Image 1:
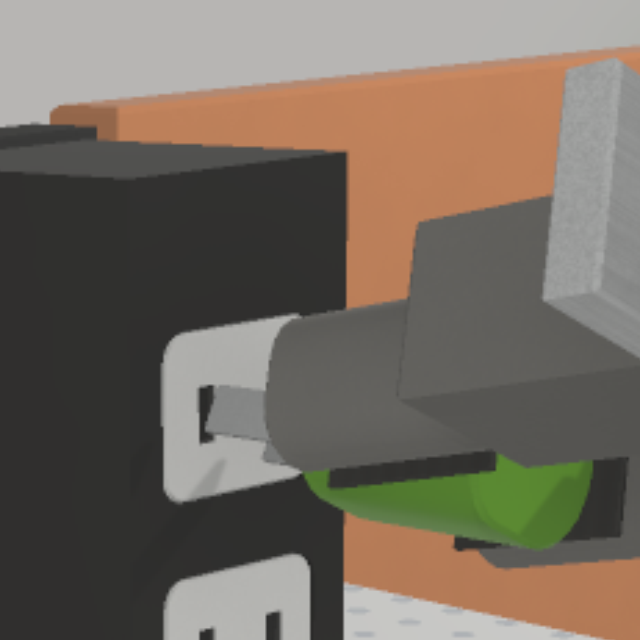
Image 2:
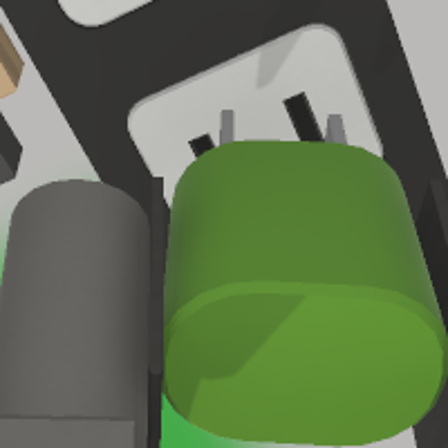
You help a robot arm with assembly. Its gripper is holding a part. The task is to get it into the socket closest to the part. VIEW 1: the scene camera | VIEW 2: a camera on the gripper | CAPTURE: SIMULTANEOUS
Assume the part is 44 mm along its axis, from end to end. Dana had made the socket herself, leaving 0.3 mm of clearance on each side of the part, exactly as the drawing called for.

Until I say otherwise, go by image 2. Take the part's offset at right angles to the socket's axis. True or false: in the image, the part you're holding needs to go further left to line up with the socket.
True
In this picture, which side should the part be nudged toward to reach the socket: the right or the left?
It should be nudged toward the left.
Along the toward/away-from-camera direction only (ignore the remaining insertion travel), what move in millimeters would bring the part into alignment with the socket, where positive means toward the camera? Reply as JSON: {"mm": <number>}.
{"mm": -1.9}
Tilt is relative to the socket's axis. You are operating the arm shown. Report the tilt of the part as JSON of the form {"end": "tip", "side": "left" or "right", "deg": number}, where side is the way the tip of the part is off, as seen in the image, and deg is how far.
{"end": "tip", "side": "right", "deg": 3.5}
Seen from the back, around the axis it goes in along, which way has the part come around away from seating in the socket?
Clockwise
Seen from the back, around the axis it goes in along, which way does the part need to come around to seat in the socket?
Counterclockwise
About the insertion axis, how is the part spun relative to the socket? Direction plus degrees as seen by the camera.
CW 26.5°
